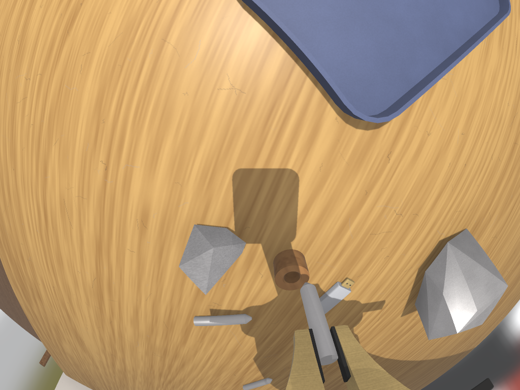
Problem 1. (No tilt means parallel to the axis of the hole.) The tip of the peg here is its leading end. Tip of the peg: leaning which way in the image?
Left
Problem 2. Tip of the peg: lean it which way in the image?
Right
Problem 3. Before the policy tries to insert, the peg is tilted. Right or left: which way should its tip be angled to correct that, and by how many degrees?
Right, 2 degrees
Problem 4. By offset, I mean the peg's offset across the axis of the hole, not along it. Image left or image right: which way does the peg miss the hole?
Image right
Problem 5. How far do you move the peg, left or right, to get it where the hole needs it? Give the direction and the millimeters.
7.1 mm left
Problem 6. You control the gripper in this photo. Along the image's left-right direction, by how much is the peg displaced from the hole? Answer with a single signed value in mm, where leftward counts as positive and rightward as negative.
-7.1 mm
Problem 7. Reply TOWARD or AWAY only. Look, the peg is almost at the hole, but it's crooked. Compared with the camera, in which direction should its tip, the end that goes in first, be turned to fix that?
TOWARD
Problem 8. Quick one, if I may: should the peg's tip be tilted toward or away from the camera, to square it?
Toward
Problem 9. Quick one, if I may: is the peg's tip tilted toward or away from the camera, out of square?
Away
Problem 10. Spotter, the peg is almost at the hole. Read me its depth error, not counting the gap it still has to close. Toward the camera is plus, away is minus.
+8.2 mm
